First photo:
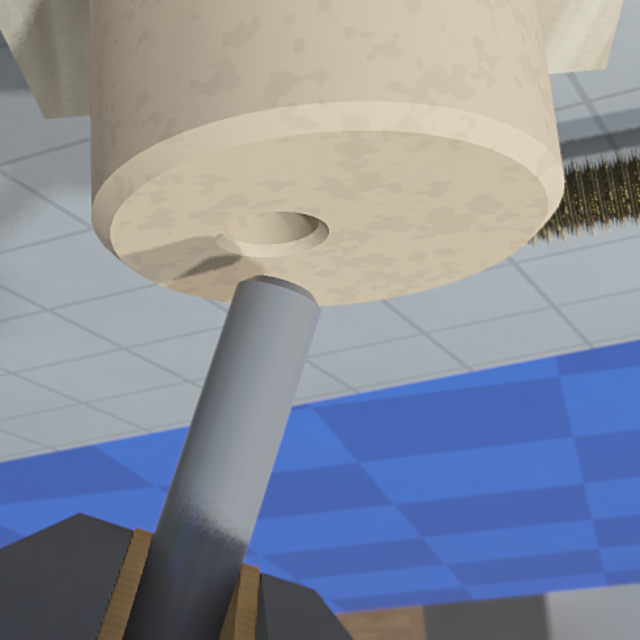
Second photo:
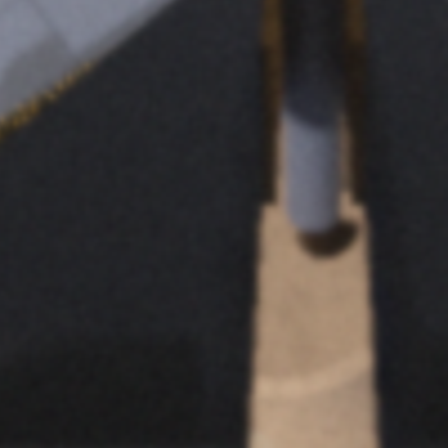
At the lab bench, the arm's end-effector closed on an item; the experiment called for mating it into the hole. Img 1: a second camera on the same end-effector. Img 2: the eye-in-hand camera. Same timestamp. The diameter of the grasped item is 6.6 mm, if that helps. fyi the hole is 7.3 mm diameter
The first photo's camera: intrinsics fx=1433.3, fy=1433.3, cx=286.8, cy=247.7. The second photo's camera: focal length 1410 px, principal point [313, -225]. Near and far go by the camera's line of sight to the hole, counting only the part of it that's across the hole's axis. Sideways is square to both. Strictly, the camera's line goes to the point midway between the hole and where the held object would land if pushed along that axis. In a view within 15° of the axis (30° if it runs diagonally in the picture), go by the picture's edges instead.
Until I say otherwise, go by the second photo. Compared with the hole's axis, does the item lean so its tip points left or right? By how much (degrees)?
21.0° left
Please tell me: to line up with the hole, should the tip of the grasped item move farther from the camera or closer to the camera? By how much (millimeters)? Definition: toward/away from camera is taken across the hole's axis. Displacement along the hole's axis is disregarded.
0 mm
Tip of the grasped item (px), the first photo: [282, 288]
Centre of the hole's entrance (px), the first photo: [271, 235]
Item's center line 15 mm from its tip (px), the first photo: [220, 480]
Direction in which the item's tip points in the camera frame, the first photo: [0.30, -0.91, 0.29]
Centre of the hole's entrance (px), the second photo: [330, 224]
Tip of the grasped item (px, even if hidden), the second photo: [313, 211]
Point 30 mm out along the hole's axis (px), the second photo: [235, 89]
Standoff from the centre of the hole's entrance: 5 mm
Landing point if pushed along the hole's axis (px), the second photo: [326, 230]
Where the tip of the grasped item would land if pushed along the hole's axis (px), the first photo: [278, 231]
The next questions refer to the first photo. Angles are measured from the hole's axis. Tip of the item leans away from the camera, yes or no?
No
